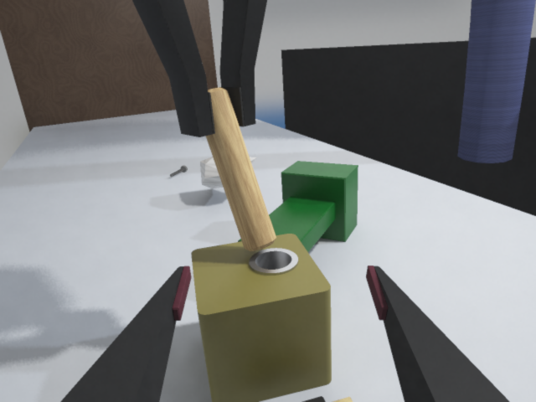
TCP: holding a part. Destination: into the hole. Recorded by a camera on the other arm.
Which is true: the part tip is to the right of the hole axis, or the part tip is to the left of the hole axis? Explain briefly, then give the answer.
Lower end at [261, 246], hole at [273, 259]
Gap along the axis ≈ 4.0 mm
Pushed straight in, it lands at [261, 252]
Its miss has a component of 11.1 px to the left
Scale that way ≈ 1.95 px/mm
Offset = 11.1 / 1.95 = 5.7 mm
=> left
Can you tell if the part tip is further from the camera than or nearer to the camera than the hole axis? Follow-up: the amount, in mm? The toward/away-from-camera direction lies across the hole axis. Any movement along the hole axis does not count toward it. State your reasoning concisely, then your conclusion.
Lower end at [261, 246], hole at [273, 259]
Gap along the axis ≈ 4.0 mm
Pushed straight in, it lands at [261, 252]
Its miss has a component of 7.9 px further from the camera
Scale that way ≈ 0.97 px/mm
Offset = 7.9 / 0.97 = 8.1 mm
=> further, 8.1 mm
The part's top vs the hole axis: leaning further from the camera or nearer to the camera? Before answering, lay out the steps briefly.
If it were straight, the part would be seen about 62° from end-on
It's seen about 78° from end-on
Its top leans 78 - 62 = 16° further from the camera, so its lower end points nearer to the camera
=> further
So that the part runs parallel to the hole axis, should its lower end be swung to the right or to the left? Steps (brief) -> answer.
Lower end at [261, 246]
50 mm back along its center line: [230, 154]
If it were straight, that would be at [253, 152]
The difference has a component of 24.8 px to the left
At about 2.04 px/mm, that's 24.8 / 2.04 = 12.2 mm
Its top leans asin(12.2 / 50) = 14° that way, so its lower end points to the right
=> left
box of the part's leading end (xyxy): [249, 241, 273, 251]
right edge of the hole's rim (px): [291, 258]
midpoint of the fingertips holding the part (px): [219, 128]
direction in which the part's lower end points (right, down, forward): [0.31, 0.94, 0.11]
